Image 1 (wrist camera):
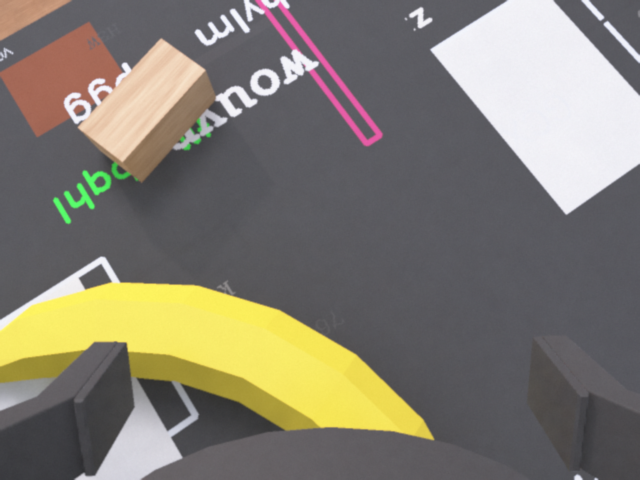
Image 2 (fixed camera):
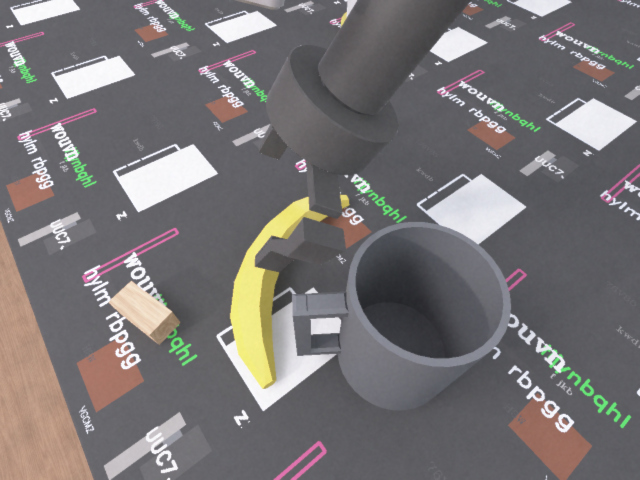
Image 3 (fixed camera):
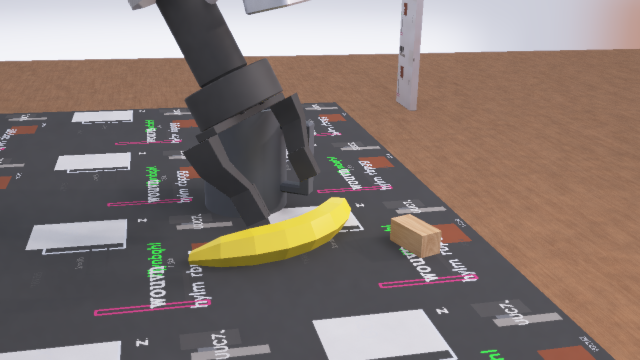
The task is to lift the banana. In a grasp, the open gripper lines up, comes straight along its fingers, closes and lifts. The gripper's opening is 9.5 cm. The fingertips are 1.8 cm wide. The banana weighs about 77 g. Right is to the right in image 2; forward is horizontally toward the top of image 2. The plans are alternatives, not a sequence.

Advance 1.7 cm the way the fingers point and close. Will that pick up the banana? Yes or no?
No

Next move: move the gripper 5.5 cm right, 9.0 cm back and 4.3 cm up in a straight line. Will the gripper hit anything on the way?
Yes

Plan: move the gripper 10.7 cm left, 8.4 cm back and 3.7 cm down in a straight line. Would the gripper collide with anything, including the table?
No

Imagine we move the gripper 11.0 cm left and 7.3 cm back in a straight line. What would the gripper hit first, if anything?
Nothing
